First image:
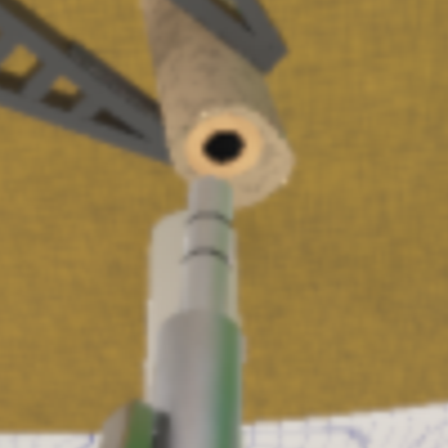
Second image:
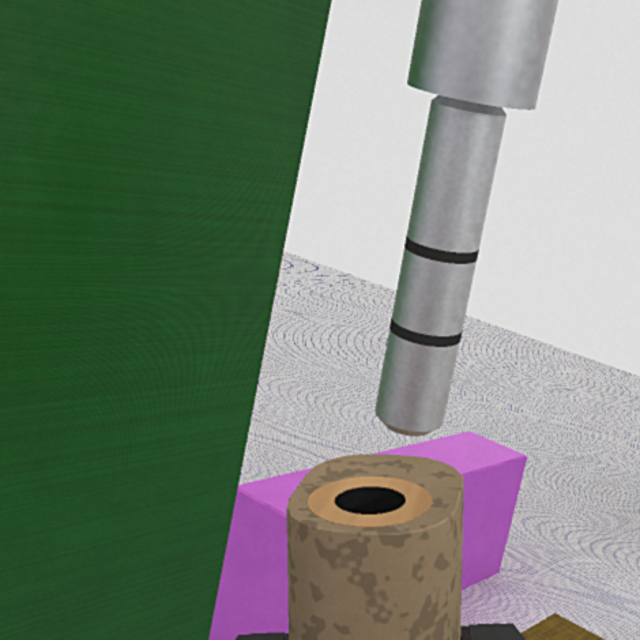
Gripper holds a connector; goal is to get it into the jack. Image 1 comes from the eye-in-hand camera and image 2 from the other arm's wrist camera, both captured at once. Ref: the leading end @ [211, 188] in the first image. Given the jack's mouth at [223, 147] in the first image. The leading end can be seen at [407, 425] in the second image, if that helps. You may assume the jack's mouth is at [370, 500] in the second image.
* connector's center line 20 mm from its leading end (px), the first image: [204, 283]
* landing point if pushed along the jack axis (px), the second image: [406, 504]
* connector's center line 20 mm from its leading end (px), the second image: [448, 213]

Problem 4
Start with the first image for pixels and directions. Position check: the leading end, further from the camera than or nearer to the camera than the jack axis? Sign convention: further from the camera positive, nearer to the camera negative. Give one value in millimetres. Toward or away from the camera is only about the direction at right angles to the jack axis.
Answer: 1

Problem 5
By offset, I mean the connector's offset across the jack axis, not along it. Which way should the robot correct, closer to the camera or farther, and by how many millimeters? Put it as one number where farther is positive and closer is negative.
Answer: -1 mm
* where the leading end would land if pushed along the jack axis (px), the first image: [204, 158]
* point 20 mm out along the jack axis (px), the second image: [370, 289]

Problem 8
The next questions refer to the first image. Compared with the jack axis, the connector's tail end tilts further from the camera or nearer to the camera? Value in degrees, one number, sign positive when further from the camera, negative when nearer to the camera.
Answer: 0

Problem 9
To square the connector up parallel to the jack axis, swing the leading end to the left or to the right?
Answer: left

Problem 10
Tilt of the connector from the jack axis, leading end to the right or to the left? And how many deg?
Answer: right, 11 degrees
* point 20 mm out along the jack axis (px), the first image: [246, 229]

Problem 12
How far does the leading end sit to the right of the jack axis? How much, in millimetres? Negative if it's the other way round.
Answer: -3

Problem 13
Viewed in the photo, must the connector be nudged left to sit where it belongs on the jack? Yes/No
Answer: No
